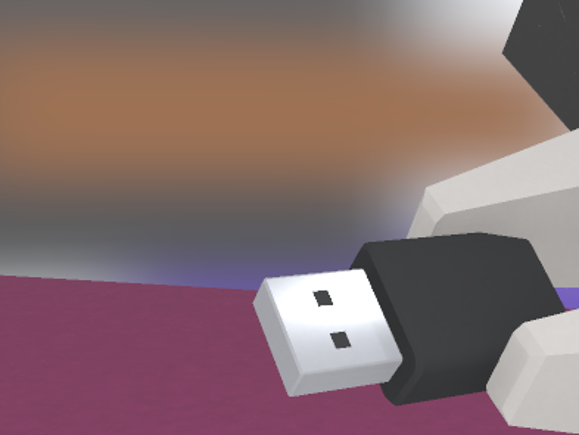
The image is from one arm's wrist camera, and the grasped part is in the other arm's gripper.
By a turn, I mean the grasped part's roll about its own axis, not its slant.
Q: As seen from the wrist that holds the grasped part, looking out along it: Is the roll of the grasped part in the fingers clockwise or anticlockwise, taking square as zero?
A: Anticlockwise
